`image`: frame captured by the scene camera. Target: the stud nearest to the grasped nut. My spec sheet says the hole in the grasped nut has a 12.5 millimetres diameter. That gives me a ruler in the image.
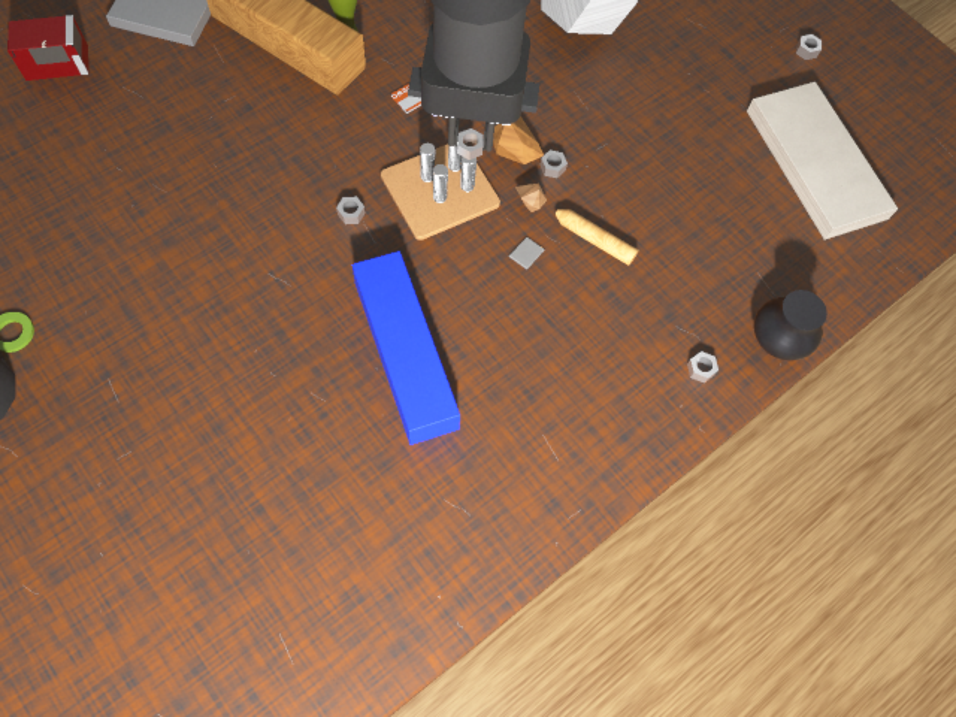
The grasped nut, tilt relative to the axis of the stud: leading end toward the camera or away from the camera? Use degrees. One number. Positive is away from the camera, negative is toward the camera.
0
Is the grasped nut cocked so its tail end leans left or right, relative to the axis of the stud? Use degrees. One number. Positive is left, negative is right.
0
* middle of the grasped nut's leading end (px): (470, 148)
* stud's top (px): (469, 158)
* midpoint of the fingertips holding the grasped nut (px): (470, 143)
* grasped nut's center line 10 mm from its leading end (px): (470, 140)
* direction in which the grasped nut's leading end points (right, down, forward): [-0.05, 0.39, 0.92]
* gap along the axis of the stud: 12.0 mm
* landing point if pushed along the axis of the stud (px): (469, 158)
